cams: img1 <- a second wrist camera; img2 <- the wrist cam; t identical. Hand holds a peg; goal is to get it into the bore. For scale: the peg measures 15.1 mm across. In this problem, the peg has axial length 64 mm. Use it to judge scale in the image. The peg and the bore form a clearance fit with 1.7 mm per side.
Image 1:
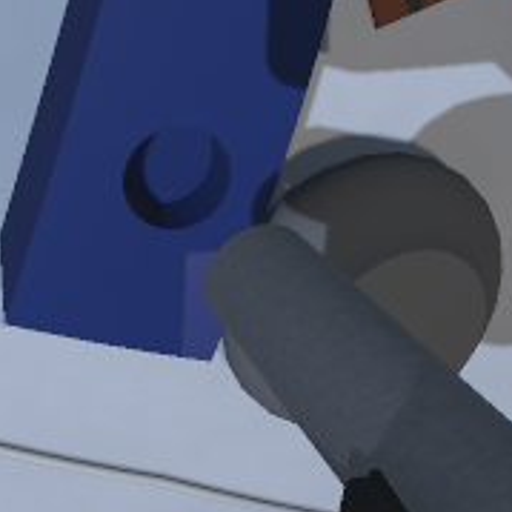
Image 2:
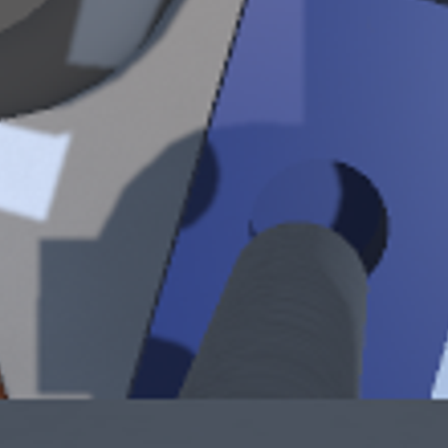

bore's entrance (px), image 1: [177, 178]
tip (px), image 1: [259, 275]
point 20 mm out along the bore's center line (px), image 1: [205, 221]
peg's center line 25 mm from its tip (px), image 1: [341, 365]
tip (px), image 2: [298, 290]
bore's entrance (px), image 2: [319, 228]
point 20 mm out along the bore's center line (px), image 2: [325, 269]
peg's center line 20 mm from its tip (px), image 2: [284, 347]
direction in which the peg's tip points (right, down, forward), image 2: [0.02, 0.00, 1.00]
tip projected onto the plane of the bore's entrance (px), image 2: [292, 212]
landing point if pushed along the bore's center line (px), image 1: [197, 189]
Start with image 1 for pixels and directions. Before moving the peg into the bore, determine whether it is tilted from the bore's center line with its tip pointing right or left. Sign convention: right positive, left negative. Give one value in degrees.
-5
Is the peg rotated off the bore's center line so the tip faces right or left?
left
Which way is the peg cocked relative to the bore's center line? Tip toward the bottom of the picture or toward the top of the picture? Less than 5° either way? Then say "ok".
ok
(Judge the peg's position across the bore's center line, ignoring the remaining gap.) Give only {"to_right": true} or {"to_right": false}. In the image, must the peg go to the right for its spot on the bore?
{"to_right": false}
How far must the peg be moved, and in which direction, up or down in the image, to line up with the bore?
2.1 mm up
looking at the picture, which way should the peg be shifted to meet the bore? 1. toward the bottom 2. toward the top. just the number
2
